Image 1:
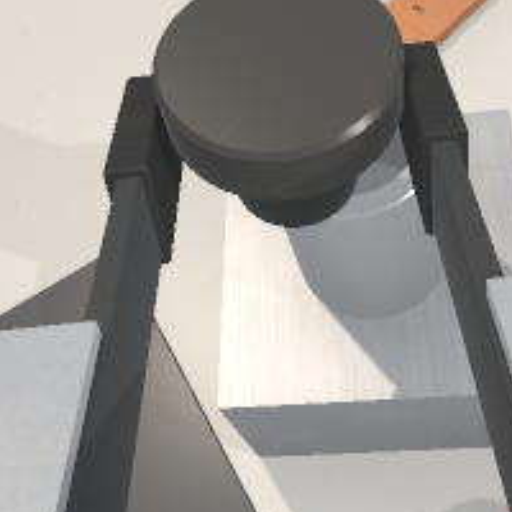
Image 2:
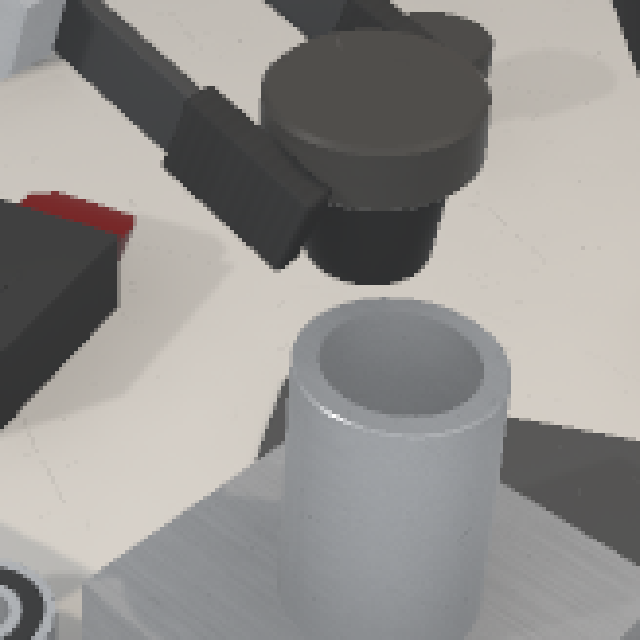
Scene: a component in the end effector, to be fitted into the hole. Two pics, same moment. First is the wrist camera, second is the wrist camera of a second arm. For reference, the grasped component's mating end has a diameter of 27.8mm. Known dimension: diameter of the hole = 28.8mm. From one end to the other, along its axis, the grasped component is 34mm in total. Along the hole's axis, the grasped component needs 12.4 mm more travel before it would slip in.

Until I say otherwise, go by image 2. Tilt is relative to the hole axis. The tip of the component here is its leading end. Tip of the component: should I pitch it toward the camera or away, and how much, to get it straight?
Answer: Toward, 5°
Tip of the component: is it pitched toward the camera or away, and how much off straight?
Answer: Away, 5°
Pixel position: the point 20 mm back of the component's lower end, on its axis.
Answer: [372, 153]
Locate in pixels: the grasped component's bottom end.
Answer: [368, 244]
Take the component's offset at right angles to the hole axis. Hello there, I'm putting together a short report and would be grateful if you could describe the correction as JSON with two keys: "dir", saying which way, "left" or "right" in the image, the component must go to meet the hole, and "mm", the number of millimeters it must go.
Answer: {"dir": "right", "mm": 7.6}
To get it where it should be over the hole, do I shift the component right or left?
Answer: right
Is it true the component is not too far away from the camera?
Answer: No
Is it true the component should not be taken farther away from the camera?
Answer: Yes
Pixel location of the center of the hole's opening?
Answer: [401, 361]
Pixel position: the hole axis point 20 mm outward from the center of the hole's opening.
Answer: [410, 266]
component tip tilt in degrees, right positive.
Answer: 2
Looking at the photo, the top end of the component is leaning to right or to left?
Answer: left
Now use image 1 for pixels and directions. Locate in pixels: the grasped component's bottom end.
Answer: [296, 174]
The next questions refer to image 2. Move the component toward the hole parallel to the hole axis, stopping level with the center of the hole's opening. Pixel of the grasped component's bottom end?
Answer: [363, 301]
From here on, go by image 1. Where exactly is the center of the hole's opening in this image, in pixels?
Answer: [348, 135]
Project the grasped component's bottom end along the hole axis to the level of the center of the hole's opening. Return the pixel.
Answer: [306, 206]
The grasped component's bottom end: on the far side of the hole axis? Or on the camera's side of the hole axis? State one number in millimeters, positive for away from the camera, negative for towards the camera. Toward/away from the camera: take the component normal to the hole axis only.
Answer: -13.9
